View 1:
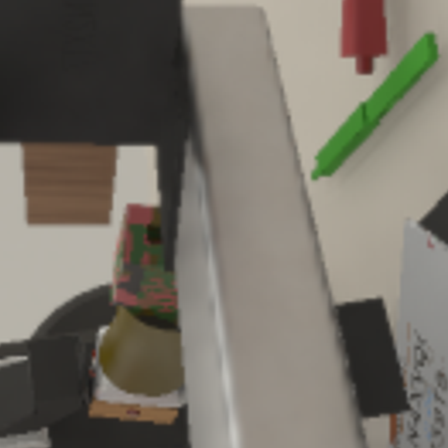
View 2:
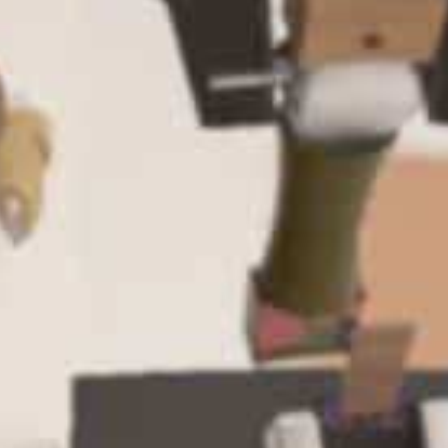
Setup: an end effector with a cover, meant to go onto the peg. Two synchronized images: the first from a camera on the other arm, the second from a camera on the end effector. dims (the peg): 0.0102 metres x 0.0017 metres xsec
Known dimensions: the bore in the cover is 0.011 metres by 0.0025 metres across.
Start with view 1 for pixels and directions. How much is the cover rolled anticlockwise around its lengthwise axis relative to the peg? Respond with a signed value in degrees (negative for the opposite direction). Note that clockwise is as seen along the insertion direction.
4
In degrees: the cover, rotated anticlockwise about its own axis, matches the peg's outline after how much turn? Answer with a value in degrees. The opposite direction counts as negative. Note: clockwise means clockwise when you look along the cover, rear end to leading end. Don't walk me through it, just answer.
-4
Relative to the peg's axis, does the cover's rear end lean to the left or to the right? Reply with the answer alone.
left
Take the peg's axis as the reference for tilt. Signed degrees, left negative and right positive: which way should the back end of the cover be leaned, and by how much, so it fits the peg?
+2°
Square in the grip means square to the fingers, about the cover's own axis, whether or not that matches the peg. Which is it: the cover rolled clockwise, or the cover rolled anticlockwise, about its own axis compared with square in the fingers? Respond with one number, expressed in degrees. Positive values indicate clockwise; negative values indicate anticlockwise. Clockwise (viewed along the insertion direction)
-13
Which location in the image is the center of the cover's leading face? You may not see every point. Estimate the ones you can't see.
(191, 238)
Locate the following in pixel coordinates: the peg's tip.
(68, 220)
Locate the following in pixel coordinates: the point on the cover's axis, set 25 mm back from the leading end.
(165, 305)
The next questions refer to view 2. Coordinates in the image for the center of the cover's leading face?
(296, 340)
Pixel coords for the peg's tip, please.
(385, 325)
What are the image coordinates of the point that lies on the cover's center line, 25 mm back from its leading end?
(315, 241)
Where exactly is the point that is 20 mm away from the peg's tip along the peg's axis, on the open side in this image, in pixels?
(403, 249)
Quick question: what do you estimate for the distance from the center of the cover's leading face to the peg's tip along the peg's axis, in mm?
0.5
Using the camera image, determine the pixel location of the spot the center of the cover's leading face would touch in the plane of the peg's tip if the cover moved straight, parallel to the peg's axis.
(296, 341)
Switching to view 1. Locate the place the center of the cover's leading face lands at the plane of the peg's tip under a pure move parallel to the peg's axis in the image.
(191, 236)
